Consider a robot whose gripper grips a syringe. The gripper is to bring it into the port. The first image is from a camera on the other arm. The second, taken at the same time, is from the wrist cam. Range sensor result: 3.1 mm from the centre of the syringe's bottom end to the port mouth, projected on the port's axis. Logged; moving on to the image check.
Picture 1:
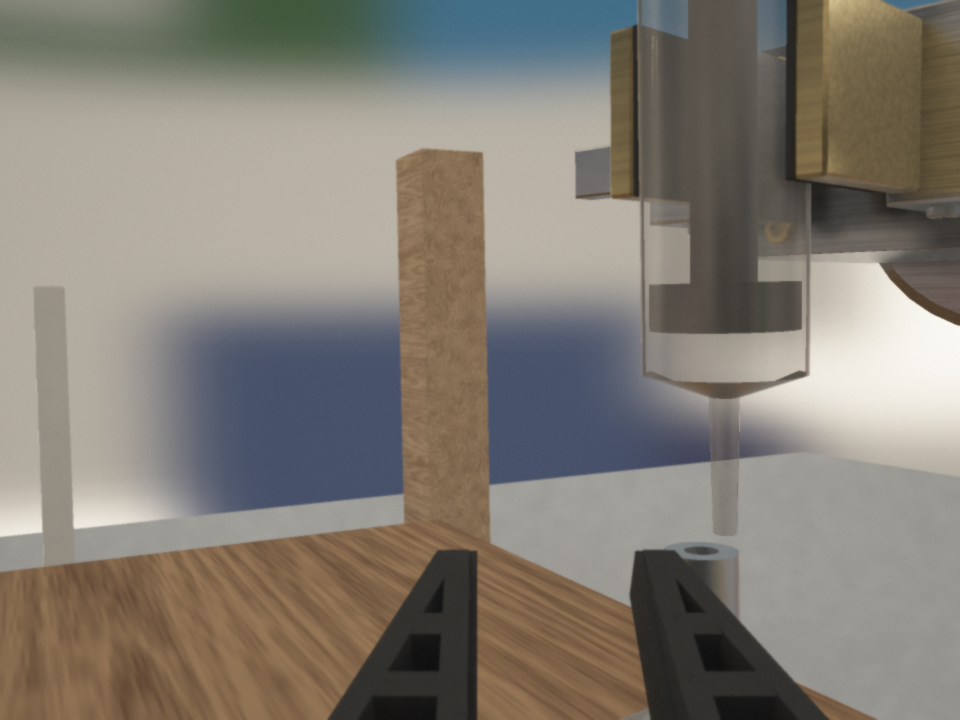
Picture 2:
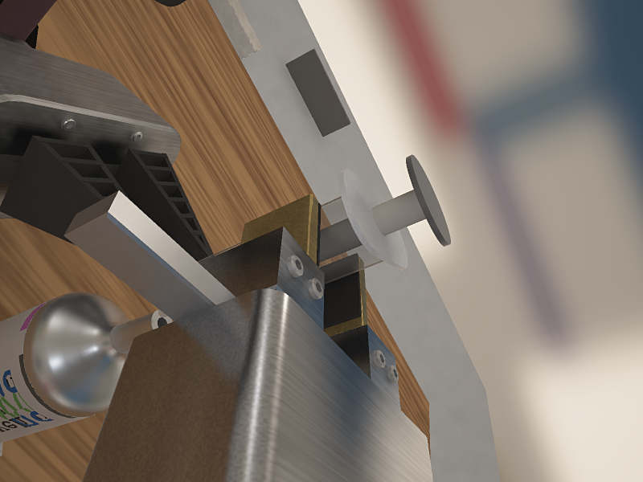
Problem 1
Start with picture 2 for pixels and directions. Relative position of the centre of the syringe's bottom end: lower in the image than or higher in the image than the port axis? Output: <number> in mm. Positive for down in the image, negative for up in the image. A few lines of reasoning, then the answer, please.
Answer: Tip at (161, 313), port at (162, 324)
Gap along the axis ≈ 3.1 mm
Pushed straight in, it lands at (154, 315)
Its miss has a component of 10.6 px up in the image
Scale that way ≈ 3.03 px/mm
Offset = 10.6 / 3.03 = 3.5 mm
Answer: -3.5

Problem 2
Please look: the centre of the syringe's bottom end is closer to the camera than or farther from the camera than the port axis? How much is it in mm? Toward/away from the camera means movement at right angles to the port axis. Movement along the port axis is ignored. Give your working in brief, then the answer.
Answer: Picture 2: tip at (161, 313), port at (162, 324)
Picture 1: tip at (725, 533), port at (701, 550)
Let g be the gap along the axis, d the offset away from picture 2's camera, and s the offset downward in picture 2
s ≈ -3.5 mm
In picture 2 it looks 0.9 mm out along the axis: 0.75 g + 0.66 d + 0.01 s = 0.9
In picture 1 it looks 3.0 mm across the axis (right is positive): -0.97 d - 0.25 s = 3.0
Solving: g = 3.2 mm, d = -2.2 mm
Answer: 2.2 mm closer

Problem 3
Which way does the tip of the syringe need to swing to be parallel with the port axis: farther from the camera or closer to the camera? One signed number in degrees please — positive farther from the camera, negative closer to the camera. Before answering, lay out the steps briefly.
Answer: If it were straight, the syringe would be seen about 49° from end-on
It's seen about 50° from end-on
Its rear end leans 50 - 49 = 1° farther from the camera, so its tip points closer to the camera
Answer: 1

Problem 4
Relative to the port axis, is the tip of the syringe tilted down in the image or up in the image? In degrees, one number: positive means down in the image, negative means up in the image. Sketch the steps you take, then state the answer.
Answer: Tip at (161, 313)
50 mm back along its center line: (290, 258)
If it were straight, that would be at (291, 264)
The difference has a component of 5.8 px up in the image
At about 3.45 px/mm, that's 5.8 / 3.45 = 1.7 mm
Its rear end leans asin(1.7 / 50) = 2° that way, so its tip points down in the image
Answer: 2

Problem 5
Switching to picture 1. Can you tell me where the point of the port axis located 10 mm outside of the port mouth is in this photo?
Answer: (700, 476)

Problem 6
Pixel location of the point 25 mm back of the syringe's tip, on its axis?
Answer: (724, 341)

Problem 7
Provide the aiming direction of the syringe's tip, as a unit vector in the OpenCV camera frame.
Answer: [0.03, 1.00, 0.08]

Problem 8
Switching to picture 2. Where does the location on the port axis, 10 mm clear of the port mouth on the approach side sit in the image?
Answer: (185, 315)

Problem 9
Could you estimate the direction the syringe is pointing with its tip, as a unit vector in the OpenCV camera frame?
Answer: [-0.86, 0.37, 0.35]

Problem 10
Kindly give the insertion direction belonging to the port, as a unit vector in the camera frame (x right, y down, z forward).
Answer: [-0.87, 0.34, 0.36]

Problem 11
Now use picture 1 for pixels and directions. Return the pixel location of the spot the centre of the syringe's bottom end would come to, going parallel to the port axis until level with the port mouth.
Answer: (725, 556)

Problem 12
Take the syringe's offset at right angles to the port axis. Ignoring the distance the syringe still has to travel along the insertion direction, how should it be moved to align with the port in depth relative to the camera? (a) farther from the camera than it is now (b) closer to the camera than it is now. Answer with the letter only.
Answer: a

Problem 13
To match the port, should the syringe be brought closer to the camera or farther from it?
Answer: Farther
